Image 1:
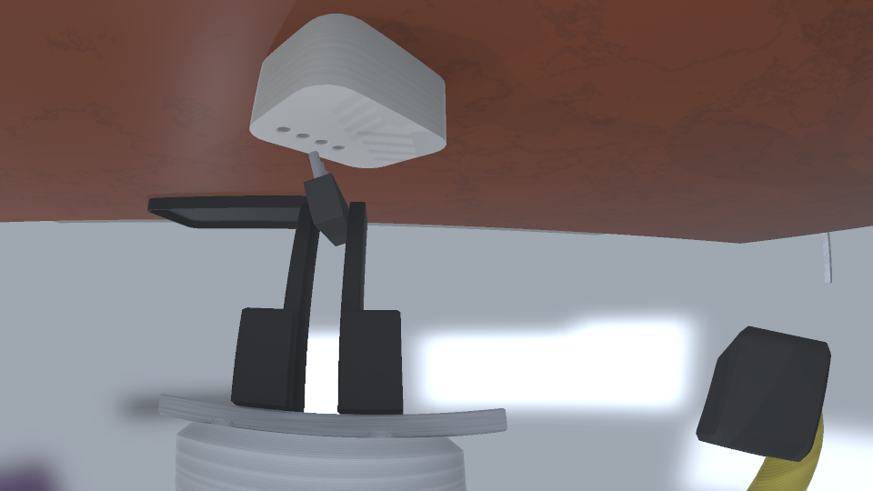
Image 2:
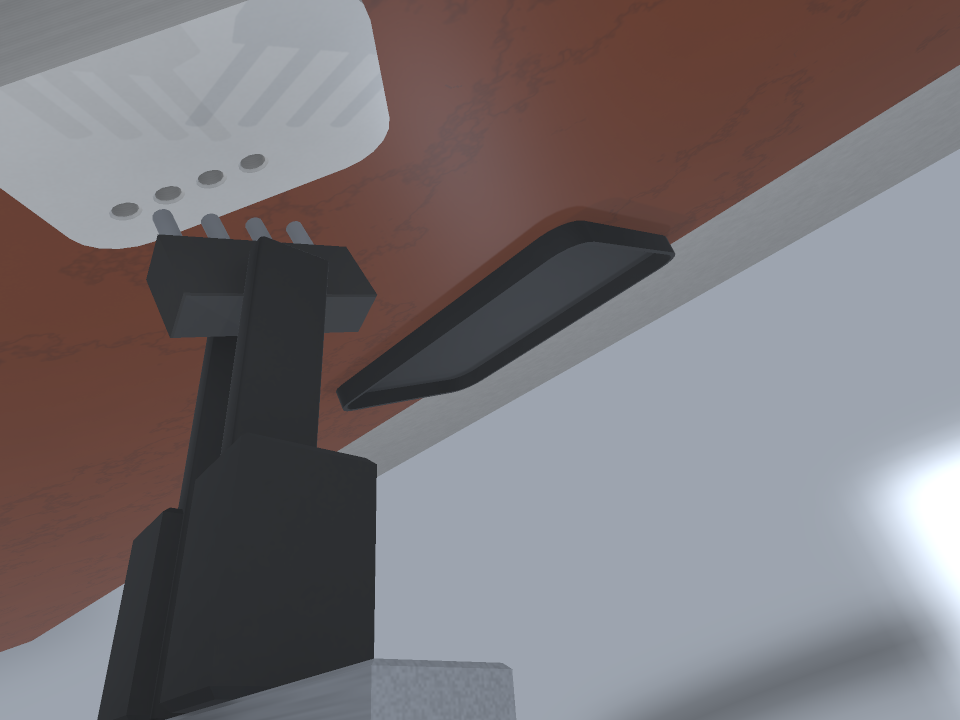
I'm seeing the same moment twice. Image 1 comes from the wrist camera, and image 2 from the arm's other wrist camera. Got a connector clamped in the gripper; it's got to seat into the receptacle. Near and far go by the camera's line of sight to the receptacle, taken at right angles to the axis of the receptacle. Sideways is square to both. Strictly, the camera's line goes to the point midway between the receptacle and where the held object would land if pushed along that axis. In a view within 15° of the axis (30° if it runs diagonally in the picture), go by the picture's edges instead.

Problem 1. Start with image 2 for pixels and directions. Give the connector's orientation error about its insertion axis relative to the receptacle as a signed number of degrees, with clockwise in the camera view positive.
41°
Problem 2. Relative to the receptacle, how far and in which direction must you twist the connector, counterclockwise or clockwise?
Twist it 41° counterclockwise.
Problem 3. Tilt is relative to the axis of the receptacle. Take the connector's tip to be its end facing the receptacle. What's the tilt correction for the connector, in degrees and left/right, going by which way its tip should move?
5° right
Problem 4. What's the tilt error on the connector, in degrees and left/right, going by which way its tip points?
5° left
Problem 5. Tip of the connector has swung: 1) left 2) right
1
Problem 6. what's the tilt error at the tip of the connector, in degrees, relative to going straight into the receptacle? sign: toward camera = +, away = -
-18°
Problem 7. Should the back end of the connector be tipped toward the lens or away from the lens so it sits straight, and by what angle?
Away from the lens, 18°
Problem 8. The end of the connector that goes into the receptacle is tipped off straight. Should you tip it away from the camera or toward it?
toward
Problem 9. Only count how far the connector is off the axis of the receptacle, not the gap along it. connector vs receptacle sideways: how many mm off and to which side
4.7 mm, right
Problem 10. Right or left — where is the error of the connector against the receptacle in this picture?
Right
